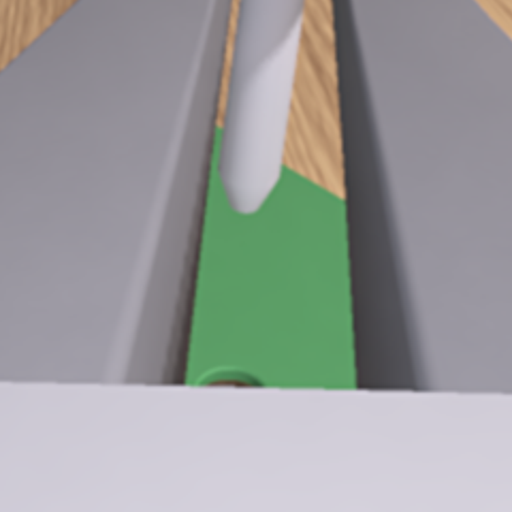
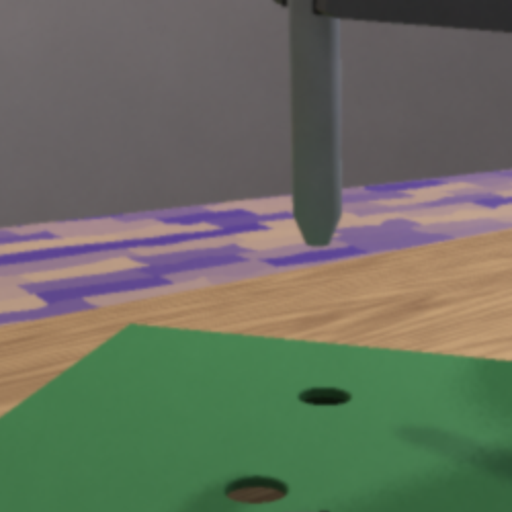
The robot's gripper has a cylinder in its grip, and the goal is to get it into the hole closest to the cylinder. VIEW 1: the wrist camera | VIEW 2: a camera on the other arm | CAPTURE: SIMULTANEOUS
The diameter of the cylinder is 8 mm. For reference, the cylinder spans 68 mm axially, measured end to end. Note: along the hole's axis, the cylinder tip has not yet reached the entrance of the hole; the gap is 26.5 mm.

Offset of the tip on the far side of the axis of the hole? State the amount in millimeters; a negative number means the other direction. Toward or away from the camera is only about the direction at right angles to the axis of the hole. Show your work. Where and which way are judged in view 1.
View 1: tip at (244, 204), hole at (230, 391)
View 2: tip at (317, 244), hole at (324, 396)
Let g be the gap along the axis, d the offset away from view 1's camera, and s the offset to the right in view 1
s ≈ 0.0 mm
In view 1 it looks 21.7 mm out along the axis: 0.78 g + 0.63 d = 21.7
In view 2 it looks 24.6 mm out along the axis: 0.94 g - 0.18 d + 0.29 s = 24.6
Solving: g = 26.5 mm, d = 1.7 mm
So: 1.7

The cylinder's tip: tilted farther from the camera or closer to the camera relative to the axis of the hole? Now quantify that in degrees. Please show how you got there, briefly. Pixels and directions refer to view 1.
If it were straight, the cylinder would be seen about 59° from end-on
It's seen about 59° from end-on
Its tail end leans 59 - 59 = 0°
So: 0 degrees

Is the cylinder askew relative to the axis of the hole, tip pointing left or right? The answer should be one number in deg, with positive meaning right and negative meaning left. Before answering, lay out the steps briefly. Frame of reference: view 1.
Tip at (244, 204)
20 mm back along its center line: (263, 61)
If it were straight, that would be at (254, 60)
The difference has a component of 8.8 px right
At about 8.01 px/mm, that's 8.8 / 8.01 = 1.1 mm
Its tail end leans asin(1.1 / 20) = 3° that way, so its tip points left
So: -3
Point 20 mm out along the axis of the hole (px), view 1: (240, 257)
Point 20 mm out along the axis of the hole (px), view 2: (326, 282)
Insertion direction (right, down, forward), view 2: [-0.04, 0.92, 0.40]
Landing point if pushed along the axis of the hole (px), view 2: (315, 397)
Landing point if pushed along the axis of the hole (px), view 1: (230, 382)

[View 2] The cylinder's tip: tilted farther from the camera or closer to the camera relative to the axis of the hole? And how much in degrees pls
Closer, 3 degrees

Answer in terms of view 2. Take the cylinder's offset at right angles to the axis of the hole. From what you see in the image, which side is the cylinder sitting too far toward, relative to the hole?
The left
